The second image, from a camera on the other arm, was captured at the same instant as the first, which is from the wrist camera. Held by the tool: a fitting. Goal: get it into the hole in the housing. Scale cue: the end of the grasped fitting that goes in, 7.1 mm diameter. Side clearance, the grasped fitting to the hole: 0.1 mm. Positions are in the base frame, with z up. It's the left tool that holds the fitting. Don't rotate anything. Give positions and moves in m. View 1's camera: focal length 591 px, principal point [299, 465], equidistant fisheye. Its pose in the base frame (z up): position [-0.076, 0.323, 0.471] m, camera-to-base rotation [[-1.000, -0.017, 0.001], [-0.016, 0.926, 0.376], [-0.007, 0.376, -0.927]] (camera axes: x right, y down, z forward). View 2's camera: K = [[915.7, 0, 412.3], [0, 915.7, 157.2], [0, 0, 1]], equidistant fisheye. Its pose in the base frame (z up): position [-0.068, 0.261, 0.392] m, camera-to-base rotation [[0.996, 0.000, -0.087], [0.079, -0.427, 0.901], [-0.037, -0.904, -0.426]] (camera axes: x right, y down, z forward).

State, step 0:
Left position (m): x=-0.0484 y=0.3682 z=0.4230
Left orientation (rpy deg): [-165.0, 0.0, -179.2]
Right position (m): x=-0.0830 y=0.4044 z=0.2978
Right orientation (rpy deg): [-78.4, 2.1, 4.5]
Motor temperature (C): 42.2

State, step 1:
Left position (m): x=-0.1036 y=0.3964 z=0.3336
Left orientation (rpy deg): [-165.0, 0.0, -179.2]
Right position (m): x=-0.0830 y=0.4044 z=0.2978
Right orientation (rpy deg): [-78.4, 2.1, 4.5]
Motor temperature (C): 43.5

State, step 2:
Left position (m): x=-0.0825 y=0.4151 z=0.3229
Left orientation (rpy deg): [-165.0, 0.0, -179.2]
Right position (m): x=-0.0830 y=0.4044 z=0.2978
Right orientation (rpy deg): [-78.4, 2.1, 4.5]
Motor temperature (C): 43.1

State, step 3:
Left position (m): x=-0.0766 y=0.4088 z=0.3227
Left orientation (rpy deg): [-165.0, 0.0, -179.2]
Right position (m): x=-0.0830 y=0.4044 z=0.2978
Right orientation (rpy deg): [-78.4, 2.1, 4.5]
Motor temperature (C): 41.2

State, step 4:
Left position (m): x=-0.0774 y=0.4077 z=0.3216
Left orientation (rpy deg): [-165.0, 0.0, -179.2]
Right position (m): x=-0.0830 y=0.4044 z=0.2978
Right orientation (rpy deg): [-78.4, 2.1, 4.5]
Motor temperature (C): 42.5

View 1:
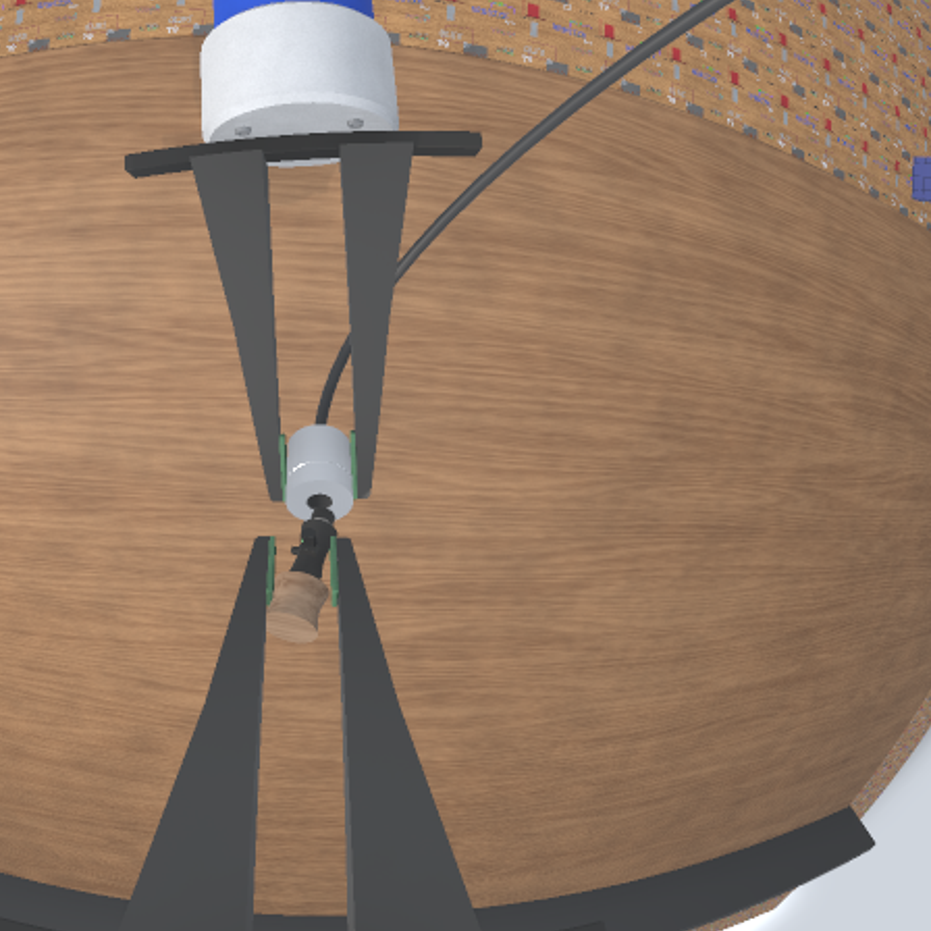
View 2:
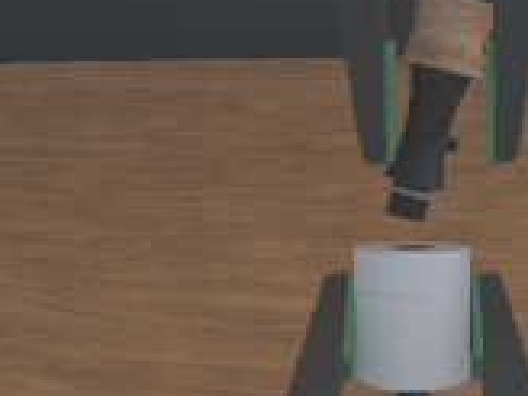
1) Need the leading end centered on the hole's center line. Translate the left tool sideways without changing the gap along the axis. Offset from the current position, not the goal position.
x=0.0013 y=0.0007 z=-0.0004
